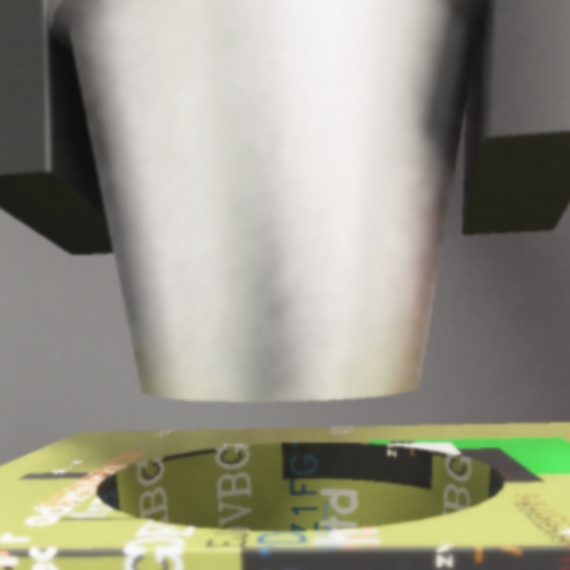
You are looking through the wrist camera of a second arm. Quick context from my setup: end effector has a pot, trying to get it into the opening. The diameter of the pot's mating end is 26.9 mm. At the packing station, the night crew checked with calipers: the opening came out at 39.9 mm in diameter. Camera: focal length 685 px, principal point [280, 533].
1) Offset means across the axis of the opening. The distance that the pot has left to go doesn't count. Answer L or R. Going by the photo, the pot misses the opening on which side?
L

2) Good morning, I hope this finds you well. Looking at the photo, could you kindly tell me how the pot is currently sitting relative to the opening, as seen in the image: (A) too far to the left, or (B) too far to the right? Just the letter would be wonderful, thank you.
A
